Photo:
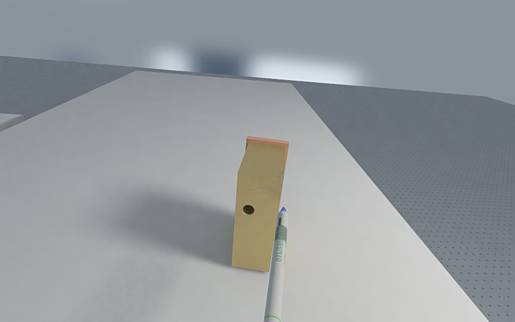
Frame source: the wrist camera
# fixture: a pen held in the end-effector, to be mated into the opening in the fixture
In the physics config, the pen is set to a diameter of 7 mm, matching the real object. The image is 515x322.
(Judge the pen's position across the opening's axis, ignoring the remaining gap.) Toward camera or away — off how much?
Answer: 12 mm toward the camera.

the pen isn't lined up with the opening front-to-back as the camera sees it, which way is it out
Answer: forward, toward the camera

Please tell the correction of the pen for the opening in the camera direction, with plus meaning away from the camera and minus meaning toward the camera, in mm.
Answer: +12 mm

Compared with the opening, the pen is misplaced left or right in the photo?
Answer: Right

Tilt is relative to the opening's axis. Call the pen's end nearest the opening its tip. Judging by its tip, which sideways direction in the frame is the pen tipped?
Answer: Right

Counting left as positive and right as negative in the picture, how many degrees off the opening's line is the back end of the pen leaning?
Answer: 1.9°

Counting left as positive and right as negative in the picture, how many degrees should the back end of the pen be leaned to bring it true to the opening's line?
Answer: -1.9°
